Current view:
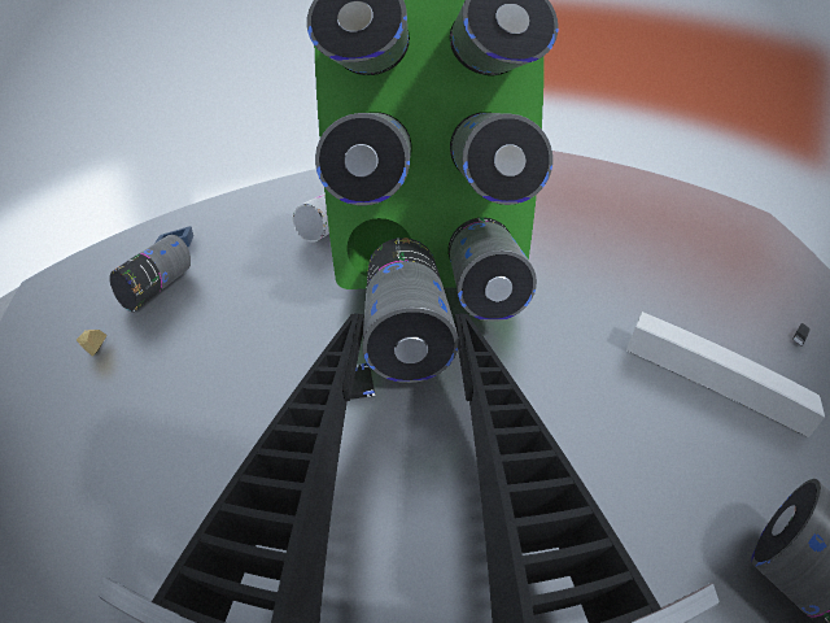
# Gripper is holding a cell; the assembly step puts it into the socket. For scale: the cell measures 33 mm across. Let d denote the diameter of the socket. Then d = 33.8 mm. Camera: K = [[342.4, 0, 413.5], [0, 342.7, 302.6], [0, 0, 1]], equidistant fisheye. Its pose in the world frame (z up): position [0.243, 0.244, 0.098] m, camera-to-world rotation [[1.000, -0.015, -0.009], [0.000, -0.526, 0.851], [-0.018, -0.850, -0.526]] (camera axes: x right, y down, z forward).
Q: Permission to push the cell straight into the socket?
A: No. Tilt the cell's back end 4° left, pivoting on its tip. Shift the cell 12.1 mm left and 5.0 mm closer to the camera. Then push it straight in.
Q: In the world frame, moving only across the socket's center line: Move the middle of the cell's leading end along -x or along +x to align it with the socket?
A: -x
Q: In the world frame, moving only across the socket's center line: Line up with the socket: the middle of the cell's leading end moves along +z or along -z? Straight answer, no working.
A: +z
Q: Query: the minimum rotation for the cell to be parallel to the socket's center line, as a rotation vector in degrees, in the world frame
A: [0, 0, -5]
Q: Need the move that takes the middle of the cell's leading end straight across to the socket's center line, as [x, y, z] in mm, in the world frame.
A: [-11.0, 0.0, 7.0]
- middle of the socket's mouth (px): [380, 250]
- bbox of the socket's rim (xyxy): [347, 218, 413, 279]
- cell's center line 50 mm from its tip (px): [408, 329]
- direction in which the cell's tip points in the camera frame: [-0.08, -0.53, 0.85]
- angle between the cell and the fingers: 5°
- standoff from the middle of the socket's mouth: 7.6 mm
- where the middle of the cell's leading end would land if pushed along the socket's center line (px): [402, 262]
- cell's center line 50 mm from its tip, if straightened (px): [397, 329]
